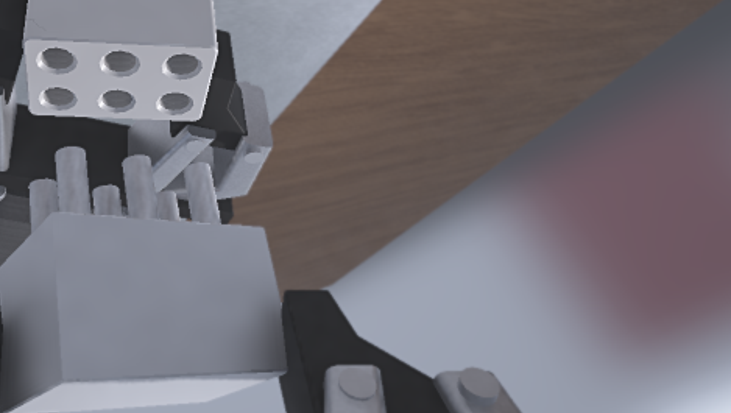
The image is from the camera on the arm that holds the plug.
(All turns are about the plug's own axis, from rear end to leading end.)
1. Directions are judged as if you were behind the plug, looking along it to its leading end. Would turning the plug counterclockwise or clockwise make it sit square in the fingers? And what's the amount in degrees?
Counterclockwise, 28°

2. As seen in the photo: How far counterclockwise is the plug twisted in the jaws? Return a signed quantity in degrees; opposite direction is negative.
-28

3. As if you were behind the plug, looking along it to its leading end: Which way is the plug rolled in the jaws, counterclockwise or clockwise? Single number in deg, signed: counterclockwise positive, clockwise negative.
-28

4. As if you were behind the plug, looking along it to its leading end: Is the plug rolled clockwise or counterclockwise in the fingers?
Clockwise
